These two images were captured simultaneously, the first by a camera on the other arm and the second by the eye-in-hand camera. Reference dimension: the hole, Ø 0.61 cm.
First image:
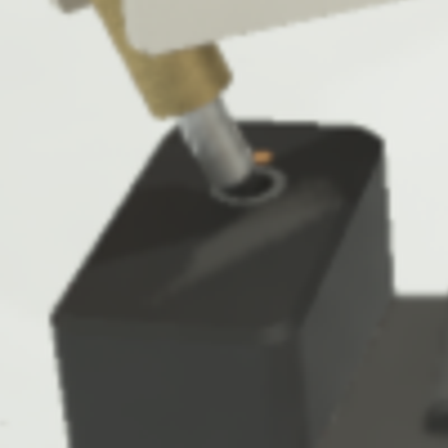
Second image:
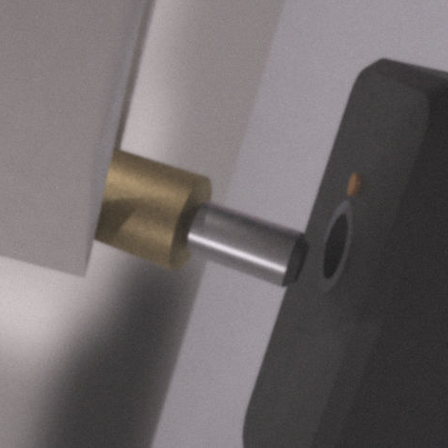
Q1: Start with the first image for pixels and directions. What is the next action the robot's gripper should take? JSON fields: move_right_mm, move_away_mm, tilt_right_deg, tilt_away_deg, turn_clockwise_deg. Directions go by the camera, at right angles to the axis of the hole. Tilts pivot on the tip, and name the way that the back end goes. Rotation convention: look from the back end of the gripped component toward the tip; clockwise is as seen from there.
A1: {"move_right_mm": 1.2, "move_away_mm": 2.2, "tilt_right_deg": 20, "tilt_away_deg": -6, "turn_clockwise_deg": 0}
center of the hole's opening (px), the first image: (247, 185)
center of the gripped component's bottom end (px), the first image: (235, 178)
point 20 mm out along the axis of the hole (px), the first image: (232, 24)
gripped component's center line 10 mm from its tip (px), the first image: (196, 102)
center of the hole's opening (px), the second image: (335, 246)
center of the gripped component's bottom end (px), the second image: (301, 263)
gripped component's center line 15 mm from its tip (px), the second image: (155, 211)
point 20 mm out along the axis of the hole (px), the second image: (119, 193)
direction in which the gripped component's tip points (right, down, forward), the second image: [0.85, 0.30, -0.44]
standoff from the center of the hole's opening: 0.22 cm
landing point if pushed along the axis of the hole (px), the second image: (326, 269)
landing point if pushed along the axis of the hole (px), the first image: (237, 195)

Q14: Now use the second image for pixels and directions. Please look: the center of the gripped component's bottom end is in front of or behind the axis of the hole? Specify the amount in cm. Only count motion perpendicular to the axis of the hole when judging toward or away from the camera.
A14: 0.12 cm behind

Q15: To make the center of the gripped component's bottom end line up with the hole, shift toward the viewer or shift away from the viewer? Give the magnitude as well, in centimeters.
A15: 0.12 cm toward

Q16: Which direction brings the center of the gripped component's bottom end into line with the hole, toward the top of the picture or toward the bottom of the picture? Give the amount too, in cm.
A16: 0.22 cm up

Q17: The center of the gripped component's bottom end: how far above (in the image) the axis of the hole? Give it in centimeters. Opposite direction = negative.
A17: -0.22
